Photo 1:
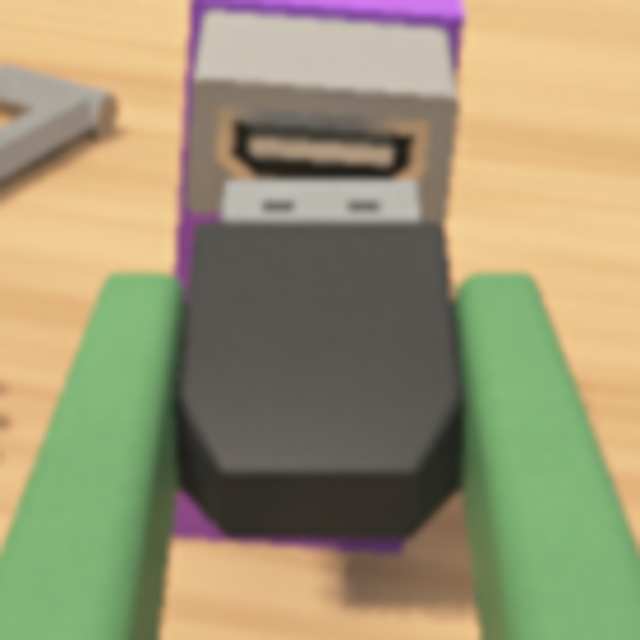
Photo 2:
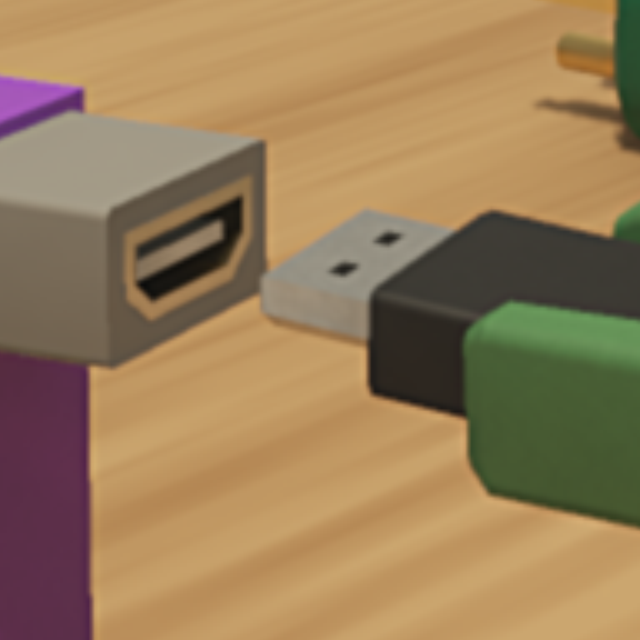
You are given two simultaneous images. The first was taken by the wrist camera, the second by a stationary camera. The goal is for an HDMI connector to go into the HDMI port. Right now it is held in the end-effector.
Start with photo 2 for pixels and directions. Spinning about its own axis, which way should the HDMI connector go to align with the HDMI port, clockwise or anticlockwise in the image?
It should go clockwise.
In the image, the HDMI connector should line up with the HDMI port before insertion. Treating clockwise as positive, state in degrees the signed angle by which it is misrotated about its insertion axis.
-5°
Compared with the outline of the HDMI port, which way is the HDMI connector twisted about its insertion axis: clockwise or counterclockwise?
It's twisted counterclockwise.
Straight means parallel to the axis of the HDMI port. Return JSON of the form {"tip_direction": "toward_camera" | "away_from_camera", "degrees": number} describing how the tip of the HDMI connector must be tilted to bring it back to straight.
{"tip_direction": "away_from_camera", "degrees": 2}
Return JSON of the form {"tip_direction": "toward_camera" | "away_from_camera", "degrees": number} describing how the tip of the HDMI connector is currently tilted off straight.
{"tip_direction": "toward_camera", "degrees": 2}
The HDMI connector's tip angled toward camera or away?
toward
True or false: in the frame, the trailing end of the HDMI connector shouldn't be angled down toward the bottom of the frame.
True
